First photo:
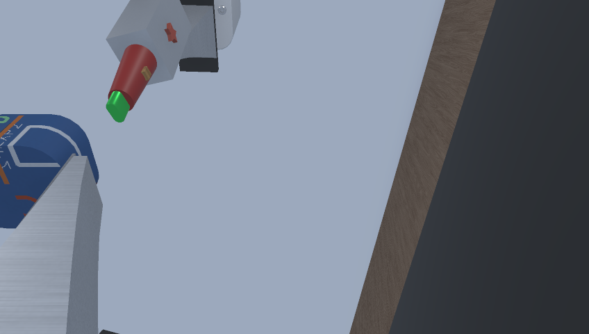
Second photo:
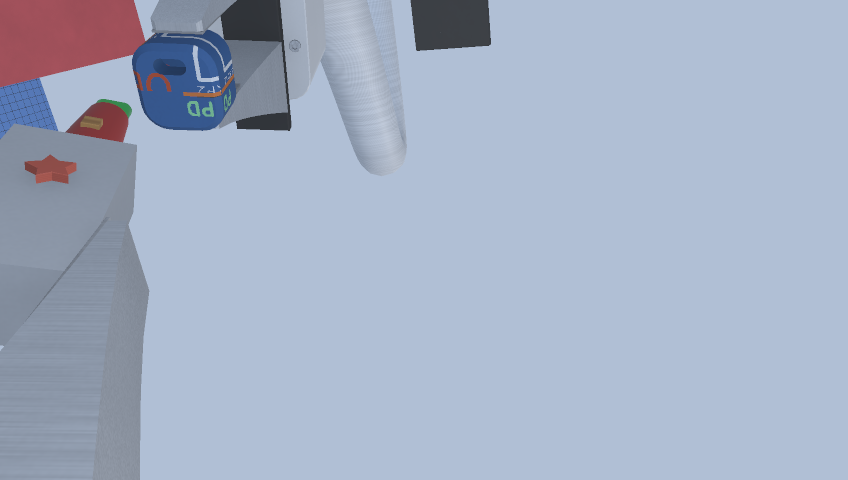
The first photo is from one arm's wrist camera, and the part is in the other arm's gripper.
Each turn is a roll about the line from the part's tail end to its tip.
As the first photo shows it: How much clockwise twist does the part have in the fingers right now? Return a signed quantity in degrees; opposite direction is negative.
-16

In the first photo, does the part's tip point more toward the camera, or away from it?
Toward
